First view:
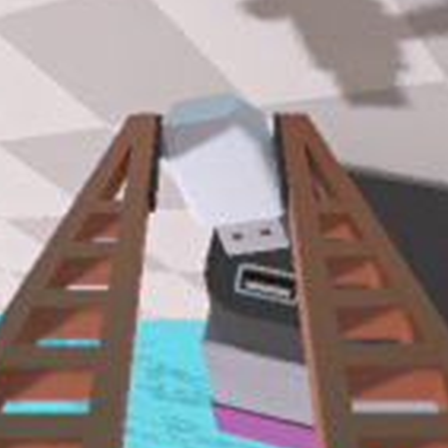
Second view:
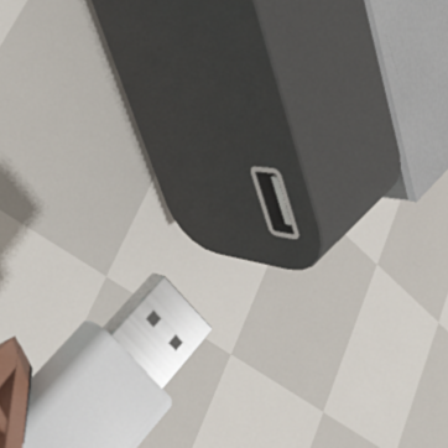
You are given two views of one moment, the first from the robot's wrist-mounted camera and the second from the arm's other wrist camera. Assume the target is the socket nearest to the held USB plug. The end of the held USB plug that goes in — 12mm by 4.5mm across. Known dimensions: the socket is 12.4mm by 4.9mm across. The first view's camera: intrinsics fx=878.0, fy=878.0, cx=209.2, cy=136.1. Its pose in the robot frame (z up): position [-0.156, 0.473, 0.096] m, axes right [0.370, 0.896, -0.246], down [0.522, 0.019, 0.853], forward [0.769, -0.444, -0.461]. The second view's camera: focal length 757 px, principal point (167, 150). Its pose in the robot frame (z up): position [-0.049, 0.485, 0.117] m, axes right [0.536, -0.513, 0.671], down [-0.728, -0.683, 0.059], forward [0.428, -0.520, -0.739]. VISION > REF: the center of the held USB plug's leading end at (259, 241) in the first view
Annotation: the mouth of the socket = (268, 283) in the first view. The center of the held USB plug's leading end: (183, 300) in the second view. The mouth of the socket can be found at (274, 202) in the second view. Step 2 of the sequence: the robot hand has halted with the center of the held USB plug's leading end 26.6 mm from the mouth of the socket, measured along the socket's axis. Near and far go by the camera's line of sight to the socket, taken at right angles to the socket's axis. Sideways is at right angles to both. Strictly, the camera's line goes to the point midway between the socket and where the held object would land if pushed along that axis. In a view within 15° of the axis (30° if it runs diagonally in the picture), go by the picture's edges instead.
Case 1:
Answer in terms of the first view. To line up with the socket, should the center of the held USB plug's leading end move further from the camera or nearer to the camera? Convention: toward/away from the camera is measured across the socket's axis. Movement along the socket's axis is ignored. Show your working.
The first view: tip at (259, 241), socket at (268, 283)
The second view: tip at (183, 300), socket at (274, 202)
Let g be the gap along the axis, d the offset away from the first view's camera, and s the offset to the right in the first view
s ≈ -1.7 mm
In the first view it looks 7.8 mm out along the axis: 0.34 g + 0.94 d + 0.01 s = 7.8
In the second view it looks 20.4 mm out along the axis: 0.78 g + 0.58 d - 0.23 s = 20.4
Solving: g = 26.6 mm, d = -1.3 mm
Final answer: further
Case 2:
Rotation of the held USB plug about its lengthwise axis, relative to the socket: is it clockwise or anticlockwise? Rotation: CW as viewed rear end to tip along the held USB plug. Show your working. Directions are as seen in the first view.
Across its tip, its midline runs from (228, 246) to (290, 237)
Matched to the socket, that would run from (229, 239) to (289, 244)
So it's rolled about 15° anticlockwise
Final answer: anticlockwise
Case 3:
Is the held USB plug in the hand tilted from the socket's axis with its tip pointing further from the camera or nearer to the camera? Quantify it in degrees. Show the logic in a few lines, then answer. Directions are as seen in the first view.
Tip at (259, 241)
30 mm back along its center line: (215, 139)
If it were straight, that would be at (256, 169)
The difference has a component of 35.2 px further from the camera
At about 5.44 px/mm, that's 35.2 / 5.44 = 6.5 mm
Its rear end leans asin(6.5 / 30) = 13° that way, so its tip points nearer to the camera
Final answer: nearer, 13°
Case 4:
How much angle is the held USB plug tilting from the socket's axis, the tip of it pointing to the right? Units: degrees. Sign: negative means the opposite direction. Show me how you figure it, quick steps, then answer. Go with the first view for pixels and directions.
Tip at (259, 241)
30 mm back along its center line: (215, 139)
If it were straight, that would be at (256, 169)
The difference has a component of 41.8 px to the left
At about 6.17 px/mm, that's 41.8 / 6.17 = 6.8 mm
Its rear end leans asin(6.8 / 30) = 13° that way, so its tip points to the right
Final answer: 13
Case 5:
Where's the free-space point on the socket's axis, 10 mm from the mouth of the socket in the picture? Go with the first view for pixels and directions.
(268, 267)
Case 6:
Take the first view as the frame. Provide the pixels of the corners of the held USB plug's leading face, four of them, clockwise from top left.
(228, 236), (290, 227), (290, 247), (228, 256)
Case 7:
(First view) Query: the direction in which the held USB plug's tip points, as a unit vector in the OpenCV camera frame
[0.28, 0.65, 0.71]
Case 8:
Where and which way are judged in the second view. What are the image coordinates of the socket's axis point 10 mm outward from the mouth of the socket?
(239, 233)
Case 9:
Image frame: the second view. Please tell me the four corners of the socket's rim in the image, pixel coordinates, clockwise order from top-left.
(254, 170), (276, 173), (295, 234), (273, 231)
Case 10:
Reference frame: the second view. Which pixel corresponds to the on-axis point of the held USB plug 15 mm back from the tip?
(116, 375)
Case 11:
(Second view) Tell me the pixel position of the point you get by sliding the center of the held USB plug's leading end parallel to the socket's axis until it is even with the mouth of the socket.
(284, 210)
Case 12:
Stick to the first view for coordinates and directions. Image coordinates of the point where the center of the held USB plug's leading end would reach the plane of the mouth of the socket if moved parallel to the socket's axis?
(260, 289)
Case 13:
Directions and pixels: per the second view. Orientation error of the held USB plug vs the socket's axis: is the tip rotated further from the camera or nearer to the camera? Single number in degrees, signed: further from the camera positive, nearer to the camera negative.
-17
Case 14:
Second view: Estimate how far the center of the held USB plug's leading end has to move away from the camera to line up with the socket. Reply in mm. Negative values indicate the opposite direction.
0.4
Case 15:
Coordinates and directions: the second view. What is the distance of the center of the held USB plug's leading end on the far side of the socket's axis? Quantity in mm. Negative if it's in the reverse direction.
-0.4
